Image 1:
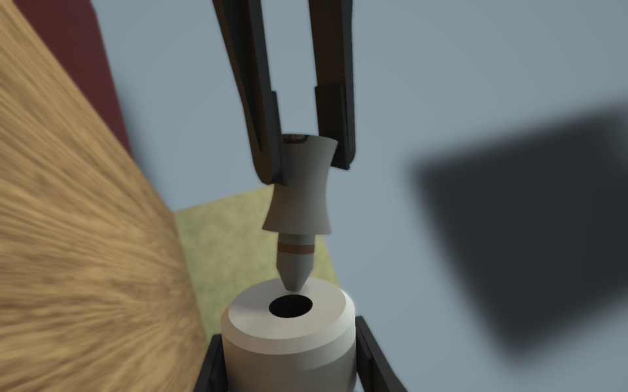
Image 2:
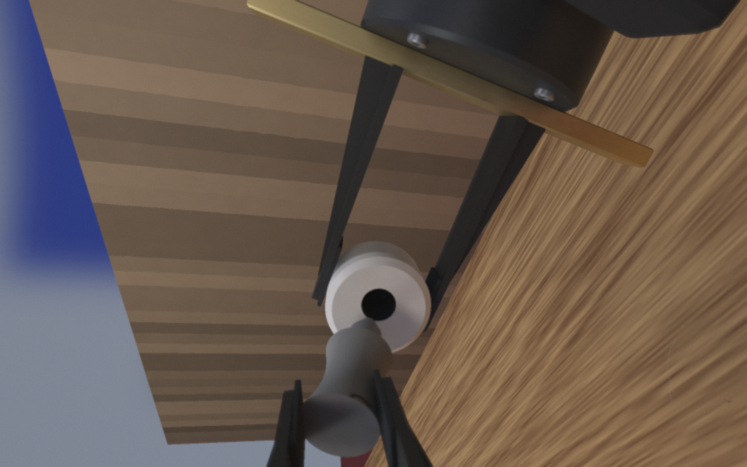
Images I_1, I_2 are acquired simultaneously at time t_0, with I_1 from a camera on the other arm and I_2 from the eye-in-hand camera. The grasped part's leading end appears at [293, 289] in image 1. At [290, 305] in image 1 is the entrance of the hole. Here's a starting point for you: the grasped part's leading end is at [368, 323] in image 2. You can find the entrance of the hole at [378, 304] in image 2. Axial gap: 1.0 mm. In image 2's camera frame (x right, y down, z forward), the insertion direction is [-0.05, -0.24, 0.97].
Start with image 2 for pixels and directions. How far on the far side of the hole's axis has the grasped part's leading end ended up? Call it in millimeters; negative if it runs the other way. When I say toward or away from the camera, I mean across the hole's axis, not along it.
4.8

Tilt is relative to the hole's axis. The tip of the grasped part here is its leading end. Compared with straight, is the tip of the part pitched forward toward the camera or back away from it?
The tip is pitched forward toward the camera.

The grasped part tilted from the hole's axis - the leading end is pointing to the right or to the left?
right

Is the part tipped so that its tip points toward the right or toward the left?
Its tip points toward the right.
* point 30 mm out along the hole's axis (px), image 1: [281, 178]
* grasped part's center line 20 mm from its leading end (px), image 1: [298, 209]
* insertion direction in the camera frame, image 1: [0.05, 0.97, 0.22]
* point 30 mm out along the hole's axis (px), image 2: [387, 360]
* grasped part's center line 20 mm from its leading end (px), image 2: [354, 369]
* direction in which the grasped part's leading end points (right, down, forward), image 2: [0.16, -0.38, 0.91]
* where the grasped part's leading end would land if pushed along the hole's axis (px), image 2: [368, 321]
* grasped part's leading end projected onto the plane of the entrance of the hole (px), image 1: [293, 292]

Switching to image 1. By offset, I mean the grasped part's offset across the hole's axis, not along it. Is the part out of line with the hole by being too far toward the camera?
No

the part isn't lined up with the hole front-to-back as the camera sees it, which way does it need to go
forward, toward the camera
